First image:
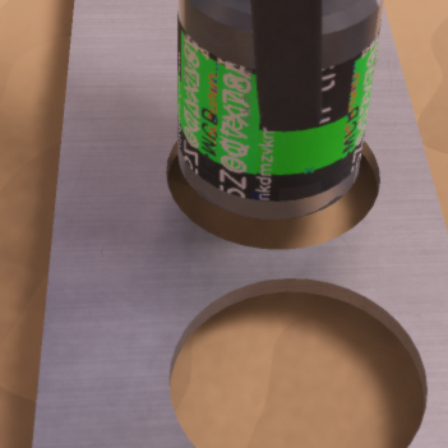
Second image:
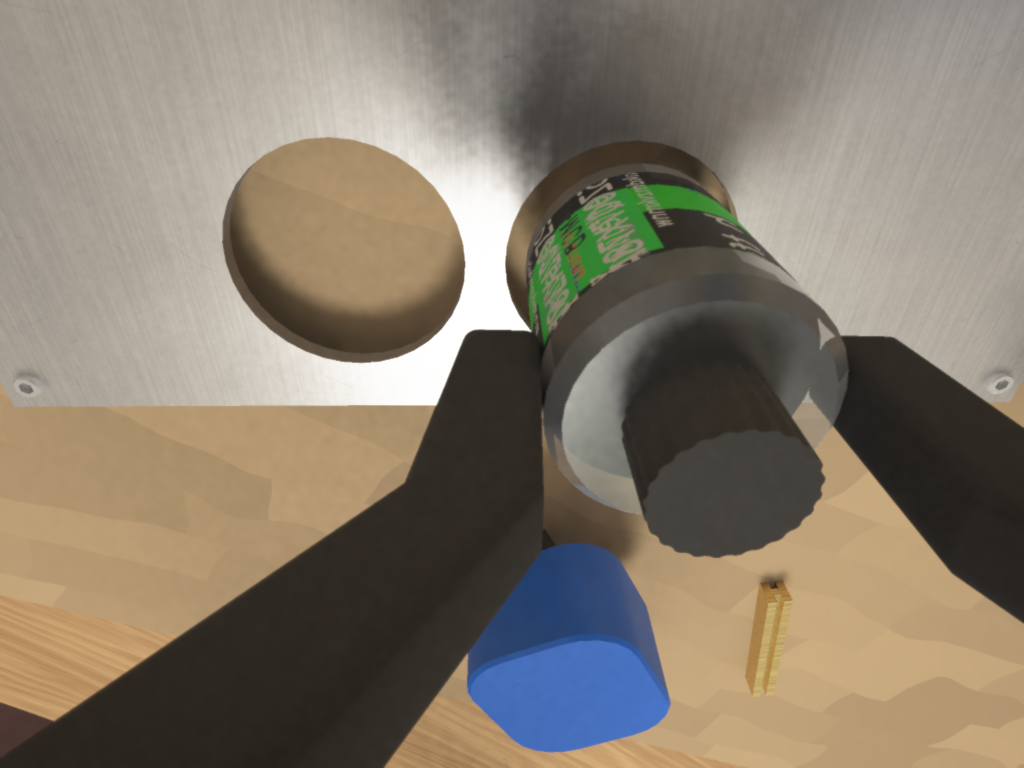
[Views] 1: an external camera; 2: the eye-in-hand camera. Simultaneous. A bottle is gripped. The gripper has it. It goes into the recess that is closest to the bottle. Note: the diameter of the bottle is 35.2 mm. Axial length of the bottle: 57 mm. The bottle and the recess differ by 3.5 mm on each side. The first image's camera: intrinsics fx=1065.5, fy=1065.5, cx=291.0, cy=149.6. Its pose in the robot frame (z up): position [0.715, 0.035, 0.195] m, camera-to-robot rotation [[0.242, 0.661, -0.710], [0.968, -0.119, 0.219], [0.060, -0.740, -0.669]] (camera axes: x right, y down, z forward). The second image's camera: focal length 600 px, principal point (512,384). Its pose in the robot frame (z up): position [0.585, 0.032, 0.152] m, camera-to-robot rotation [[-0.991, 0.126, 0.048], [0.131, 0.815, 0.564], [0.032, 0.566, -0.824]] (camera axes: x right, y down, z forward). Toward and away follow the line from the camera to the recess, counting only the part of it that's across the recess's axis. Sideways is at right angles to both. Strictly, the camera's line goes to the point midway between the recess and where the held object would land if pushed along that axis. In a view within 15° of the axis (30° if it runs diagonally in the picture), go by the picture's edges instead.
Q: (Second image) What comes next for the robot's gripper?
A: It's lined up and straight, so slide it straight in.
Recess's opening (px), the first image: (273,170)
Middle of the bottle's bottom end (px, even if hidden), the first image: (268,162)
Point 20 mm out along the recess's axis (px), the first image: (279,91)
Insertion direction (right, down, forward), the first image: [-0.06, 0.74, 0.67]
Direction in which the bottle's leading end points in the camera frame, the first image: [-0.07, 0.74, 0.67]
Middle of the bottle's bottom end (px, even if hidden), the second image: (624,263)
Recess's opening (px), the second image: (621,264)
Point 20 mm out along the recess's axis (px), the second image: (645,316)
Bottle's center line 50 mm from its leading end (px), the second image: (711,452)
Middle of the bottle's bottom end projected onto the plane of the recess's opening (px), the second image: (622,258)
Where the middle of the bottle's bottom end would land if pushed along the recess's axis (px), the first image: (268,170)
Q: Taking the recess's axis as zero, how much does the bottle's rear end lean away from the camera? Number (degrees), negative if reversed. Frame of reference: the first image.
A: 0
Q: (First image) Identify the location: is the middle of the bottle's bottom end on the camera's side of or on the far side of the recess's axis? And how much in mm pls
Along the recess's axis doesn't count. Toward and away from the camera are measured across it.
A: Camera's side, 0.1 mm
